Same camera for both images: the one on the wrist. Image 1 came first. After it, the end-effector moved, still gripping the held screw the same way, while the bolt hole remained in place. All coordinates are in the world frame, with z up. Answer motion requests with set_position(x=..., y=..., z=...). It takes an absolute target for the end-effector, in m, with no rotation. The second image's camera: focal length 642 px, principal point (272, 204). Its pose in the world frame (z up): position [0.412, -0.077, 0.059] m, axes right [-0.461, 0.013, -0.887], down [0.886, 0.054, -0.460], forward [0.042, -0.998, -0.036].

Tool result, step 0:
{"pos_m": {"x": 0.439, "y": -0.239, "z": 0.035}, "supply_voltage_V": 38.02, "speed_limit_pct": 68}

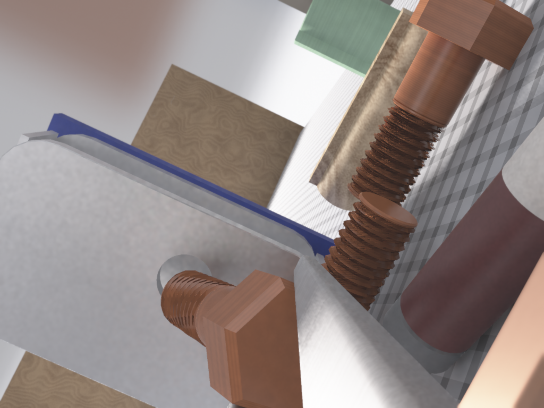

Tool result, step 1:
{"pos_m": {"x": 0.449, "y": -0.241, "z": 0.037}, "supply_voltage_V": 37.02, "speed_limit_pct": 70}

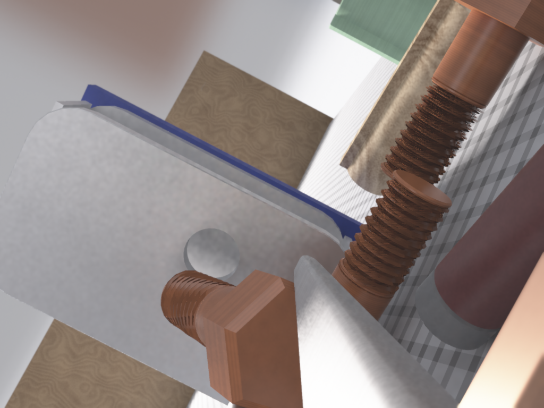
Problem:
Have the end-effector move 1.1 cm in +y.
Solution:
set_position(x=0.449, y=-0.230, z=0.037)

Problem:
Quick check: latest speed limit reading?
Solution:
70%

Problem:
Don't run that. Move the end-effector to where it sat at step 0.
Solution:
set_position(x=0.439, y=-0.239, z=0.035)
